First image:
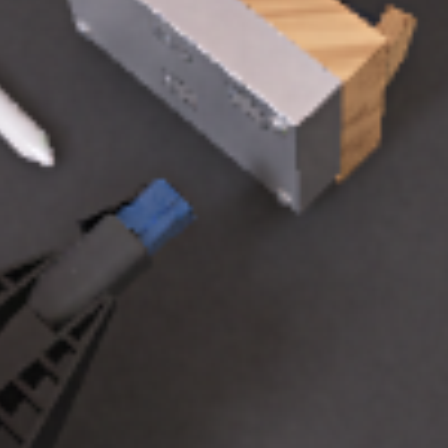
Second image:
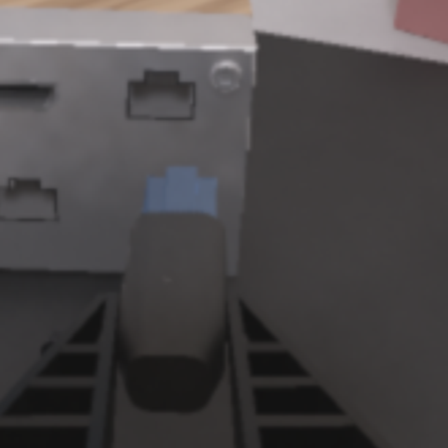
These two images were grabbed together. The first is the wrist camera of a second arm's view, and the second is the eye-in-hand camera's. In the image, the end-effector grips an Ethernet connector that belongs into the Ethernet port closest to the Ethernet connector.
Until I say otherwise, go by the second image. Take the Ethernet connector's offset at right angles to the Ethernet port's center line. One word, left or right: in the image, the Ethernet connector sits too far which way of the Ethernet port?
right

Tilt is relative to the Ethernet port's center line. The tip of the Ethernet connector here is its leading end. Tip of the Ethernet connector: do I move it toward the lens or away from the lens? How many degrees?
Away from the lens, 2°

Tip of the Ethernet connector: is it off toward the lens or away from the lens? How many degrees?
Toward the lens, 2°

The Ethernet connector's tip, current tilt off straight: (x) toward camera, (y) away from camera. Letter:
x

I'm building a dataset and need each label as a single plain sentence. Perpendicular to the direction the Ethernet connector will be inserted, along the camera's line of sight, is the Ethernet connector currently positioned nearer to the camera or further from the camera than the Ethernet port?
It is positioned further from the camera.

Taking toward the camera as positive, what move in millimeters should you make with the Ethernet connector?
2.4 mm

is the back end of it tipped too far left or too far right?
left

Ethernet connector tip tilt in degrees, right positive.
2
